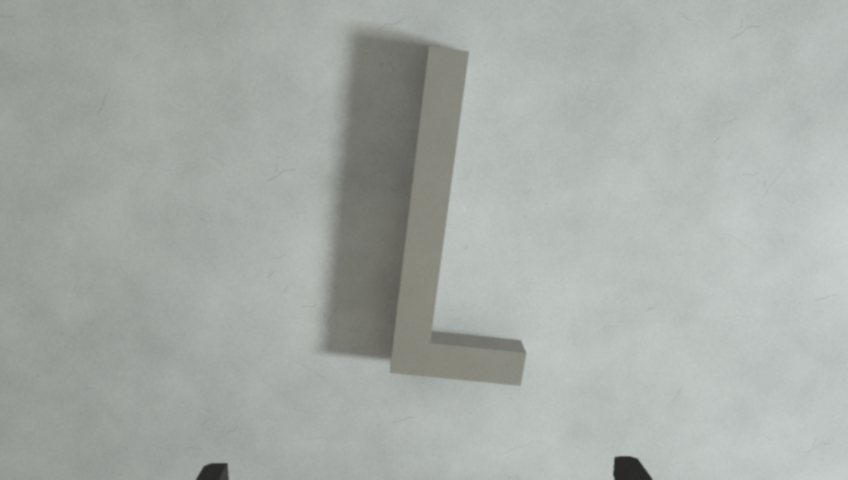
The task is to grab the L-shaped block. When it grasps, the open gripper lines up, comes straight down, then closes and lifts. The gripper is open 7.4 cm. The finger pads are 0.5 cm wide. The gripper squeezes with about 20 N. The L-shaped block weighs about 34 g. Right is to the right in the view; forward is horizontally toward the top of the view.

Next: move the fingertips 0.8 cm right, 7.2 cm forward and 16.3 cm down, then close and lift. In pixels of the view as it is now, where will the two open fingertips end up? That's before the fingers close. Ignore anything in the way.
(335, 68) and (524, 68)

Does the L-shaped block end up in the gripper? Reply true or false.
true

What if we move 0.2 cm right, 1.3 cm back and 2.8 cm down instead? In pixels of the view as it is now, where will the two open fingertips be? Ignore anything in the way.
(270, 451) and (583, 445)

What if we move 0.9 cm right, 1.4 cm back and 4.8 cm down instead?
(309, 412) and (590, 408)

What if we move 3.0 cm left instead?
(69, 475) and (459, 468)

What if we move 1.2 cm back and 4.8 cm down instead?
(277, 406) and (558, 402)

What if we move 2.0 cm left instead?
(120, 474) and (509, 467)
